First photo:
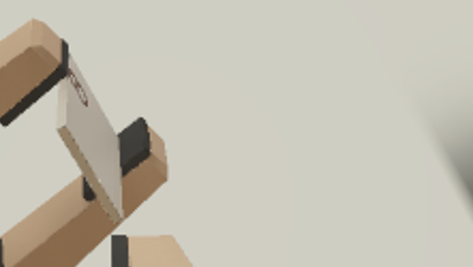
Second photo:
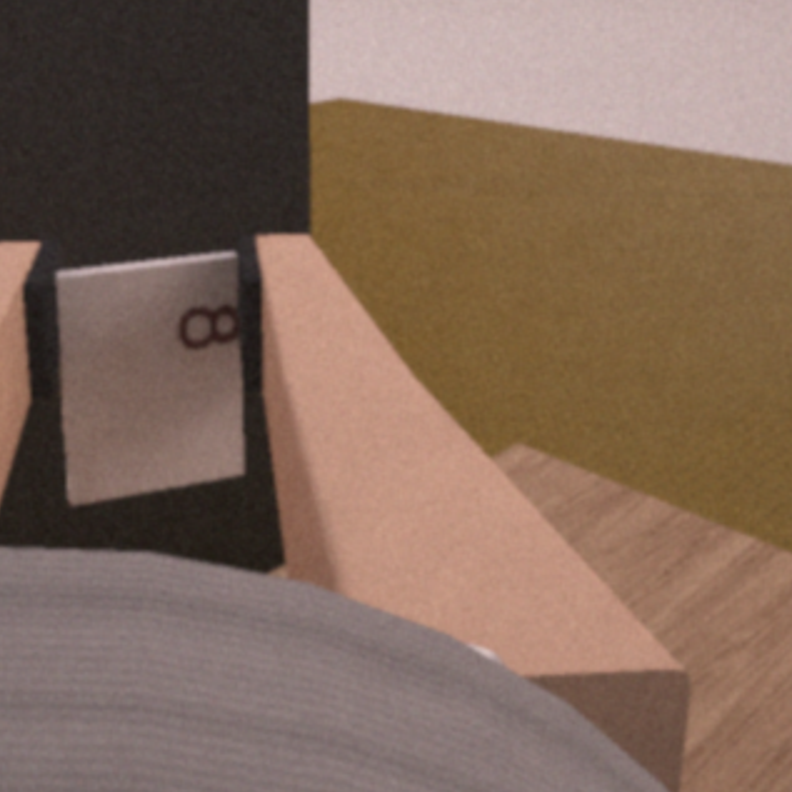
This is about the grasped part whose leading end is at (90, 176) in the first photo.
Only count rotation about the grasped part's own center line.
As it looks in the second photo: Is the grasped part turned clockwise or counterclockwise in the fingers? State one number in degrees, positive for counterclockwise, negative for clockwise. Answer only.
16
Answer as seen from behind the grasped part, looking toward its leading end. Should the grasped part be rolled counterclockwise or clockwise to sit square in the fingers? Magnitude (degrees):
Clockwise, 16°
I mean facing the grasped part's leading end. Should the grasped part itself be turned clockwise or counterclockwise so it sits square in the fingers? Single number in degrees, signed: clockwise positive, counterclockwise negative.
-16
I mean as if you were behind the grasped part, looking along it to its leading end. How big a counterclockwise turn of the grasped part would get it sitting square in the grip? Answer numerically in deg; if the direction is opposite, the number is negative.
-16
